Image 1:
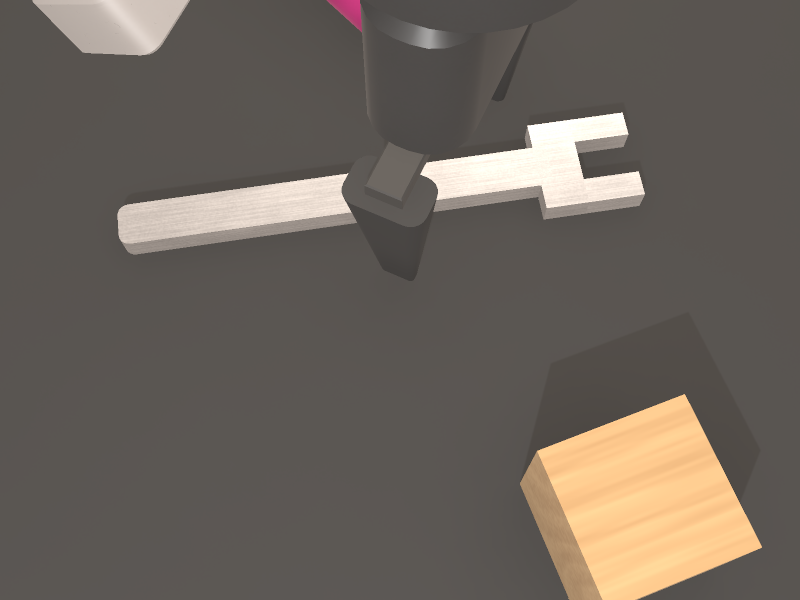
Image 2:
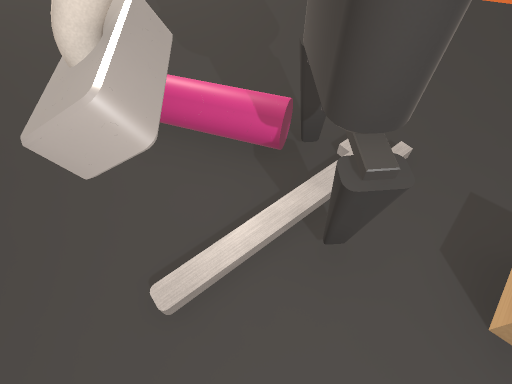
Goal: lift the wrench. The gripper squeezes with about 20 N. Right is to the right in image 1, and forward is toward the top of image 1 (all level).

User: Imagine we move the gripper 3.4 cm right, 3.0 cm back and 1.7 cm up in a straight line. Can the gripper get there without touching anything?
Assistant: Yes
